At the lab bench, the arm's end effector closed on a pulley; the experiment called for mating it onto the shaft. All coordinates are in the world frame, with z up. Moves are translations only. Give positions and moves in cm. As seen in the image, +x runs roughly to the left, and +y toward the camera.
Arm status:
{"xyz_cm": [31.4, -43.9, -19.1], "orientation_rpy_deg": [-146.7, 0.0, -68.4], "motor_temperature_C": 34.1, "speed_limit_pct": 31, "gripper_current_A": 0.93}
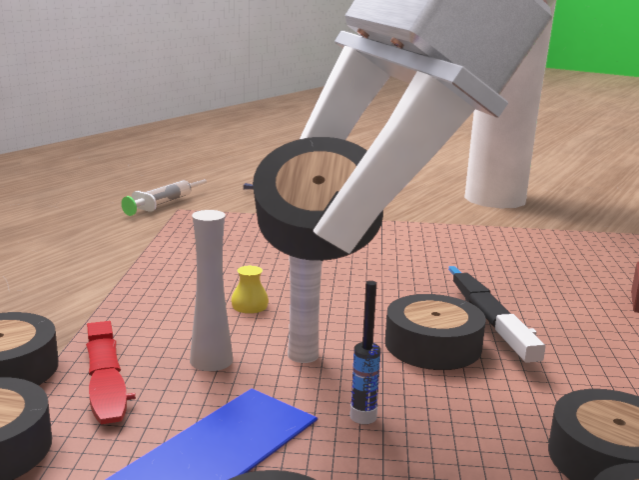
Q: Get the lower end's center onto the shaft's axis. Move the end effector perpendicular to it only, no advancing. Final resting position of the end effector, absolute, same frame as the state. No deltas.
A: [29.3, -43.8, -19.1]
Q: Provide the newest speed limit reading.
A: 31%
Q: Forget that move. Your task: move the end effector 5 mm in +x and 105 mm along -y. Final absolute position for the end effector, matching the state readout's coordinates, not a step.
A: [31.9, -54.4, -19.1]
